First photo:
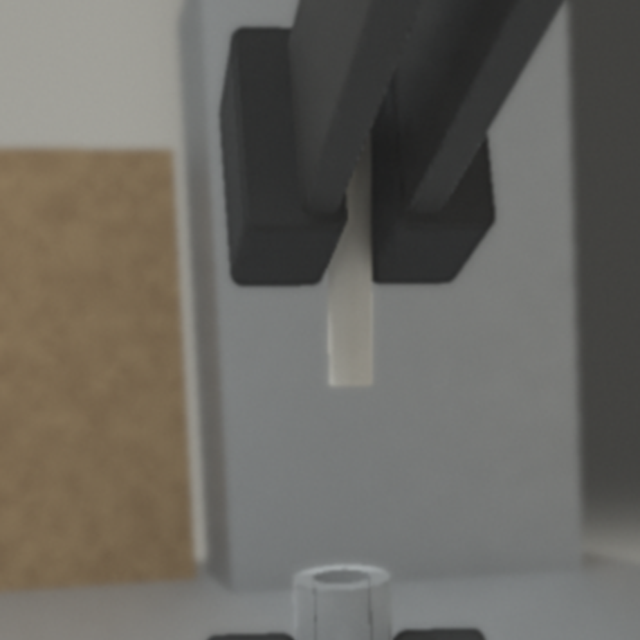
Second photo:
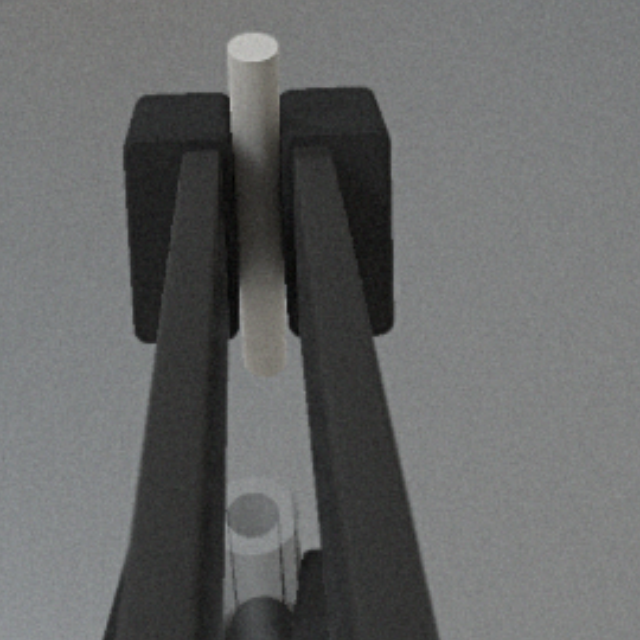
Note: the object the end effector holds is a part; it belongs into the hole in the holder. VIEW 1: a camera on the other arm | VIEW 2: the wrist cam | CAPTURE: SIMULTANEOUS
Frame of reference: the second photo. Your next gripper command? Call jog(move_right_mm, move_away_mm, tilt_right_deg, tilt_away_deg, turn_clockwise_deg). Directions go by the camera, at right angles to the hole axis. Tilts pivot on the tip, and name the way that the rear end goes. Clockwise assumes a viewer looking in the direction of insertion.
jog(-2.7, -4.6, -1, 0, 0)
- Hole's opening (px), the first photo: (341, 576)
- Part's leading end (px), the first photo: (350, 384)
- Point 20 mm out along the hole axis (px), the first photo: (334, 377)
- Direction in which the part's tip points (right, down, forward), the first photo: [0.01, 0.97, 0.24]
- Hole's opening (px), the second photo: (252, 514)
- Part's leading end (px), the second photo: (265, 360)
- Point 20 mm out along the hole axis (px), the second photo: (241, 388)
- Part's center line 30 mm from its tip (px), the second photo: (255, 131)
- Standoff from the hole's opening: 19 mm
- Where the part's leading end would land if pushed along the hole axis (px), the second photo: (274, 477)
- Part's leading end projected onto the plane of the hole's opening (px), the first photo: (356, 563)
